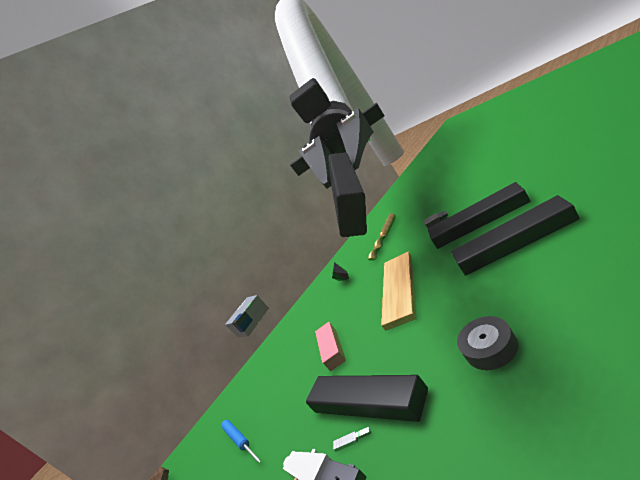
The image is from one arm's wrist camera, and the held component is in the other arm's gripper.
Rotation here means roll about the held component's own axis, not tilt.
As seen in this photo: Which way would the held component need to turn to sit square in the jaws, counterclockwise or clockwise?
Counterclockwise

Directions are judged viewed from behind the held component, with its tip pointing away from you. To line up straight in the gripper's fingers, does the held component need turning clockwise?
Yes

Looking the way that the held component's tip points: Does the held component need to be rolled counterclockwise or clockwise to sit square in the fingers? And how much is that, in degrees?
Clockwise, 30°
